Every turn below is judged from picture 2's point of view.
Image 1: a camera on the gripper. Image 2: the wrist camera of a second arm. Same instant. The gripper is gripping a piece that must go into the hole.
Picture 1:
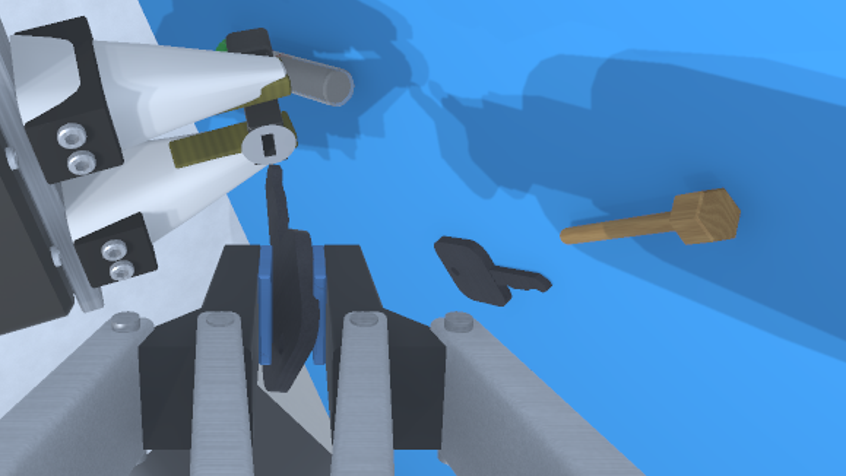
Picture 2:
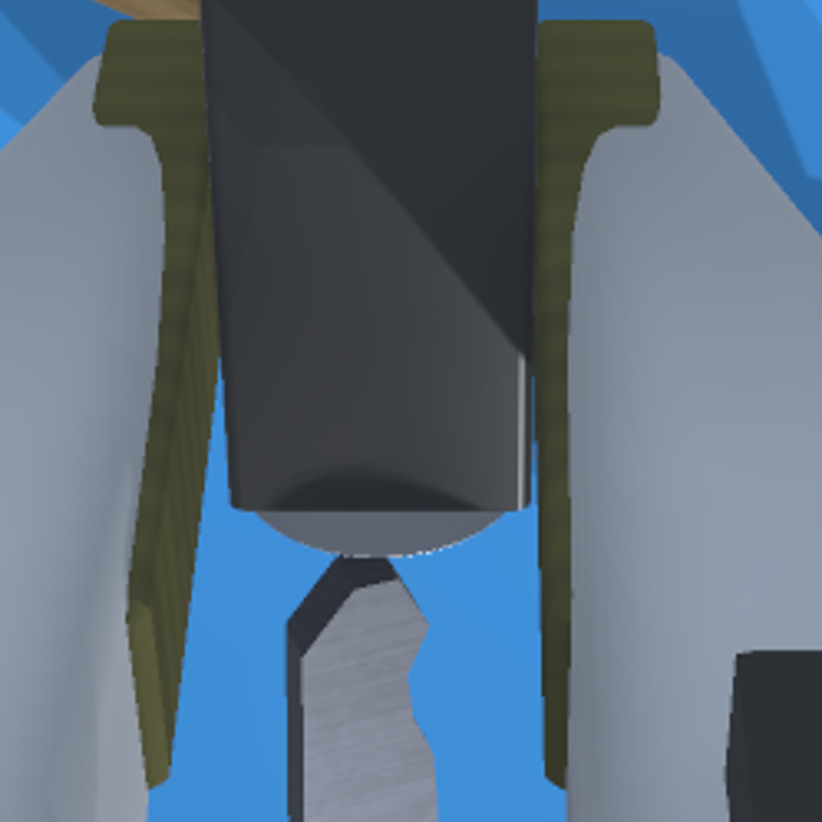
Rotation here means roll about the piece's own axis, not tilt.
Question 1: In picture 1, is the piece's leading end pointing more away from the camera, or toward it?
Away

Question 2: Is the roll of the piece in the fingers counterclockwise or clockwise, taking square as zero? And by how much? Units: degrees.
Counterclockwise, 17°
